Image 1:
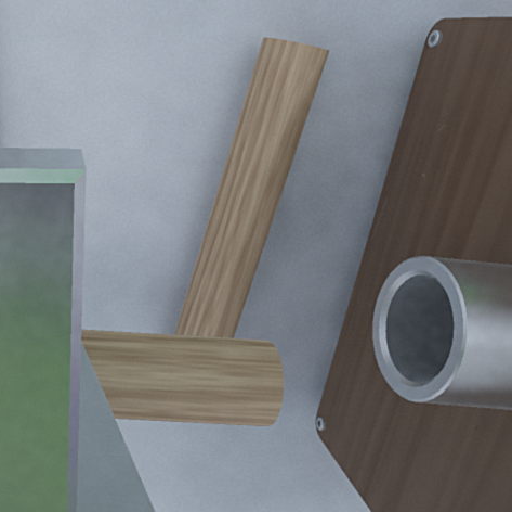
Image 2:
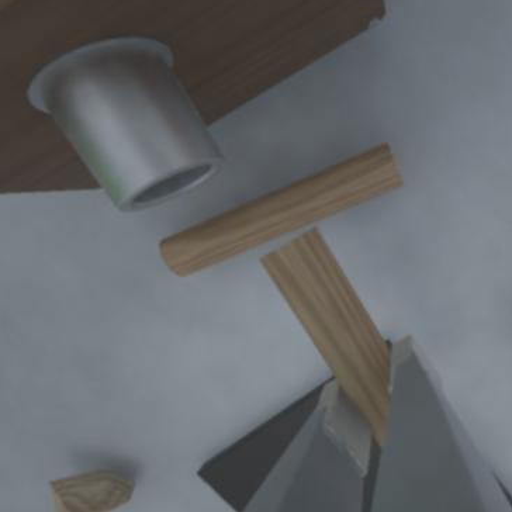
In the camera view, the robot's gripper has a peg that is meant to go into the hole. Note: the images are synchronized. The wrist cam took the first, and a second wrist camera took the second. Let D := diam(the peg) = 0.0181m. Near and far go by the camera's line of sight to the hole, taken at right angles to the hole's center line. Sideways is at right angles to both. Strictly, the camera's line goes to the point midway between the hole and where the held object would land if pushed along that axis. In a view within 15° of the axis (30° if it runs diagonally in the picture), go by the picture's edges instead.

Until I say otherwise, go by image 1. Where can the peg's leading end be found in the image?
x=265, y=382

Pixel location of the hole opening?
x=413, y=327

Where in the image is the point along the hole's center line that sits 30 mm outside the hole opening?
x=269, y=314

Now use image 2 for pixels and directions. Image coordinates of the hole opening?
x=175, y=186

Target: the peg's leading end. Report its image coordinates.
x=287, y=242

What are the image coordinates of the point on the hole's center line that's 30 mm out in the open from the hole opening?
x=240, y=286

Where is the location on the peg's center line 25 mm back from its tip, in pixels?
x=334, y=318

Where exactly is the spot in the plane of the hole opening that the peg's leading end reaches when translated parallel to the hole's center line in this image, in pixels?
x=235, y=154

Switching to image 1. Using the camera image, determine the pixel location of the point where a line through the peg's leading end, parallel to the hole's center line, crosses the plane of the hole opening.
x=380, y=392

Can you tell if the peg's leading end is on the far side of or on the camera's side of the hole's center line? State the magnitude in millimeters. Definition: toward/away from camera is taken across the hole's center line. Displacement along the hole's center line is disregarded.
10.6 mm to the far side

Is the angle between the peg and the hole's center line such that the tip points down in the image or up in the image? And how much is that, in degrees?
2 degrees up

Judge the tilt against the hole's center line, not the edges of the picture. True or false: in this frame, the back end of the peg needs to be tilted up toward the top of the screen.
True

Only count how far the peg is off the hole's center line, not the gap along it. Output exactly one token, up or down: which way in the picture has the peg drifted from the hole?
down

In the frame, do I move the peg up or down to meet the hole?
up

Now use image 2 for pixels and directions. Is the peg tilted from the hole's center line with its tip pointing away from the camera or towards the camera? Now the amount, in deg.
1 degree away
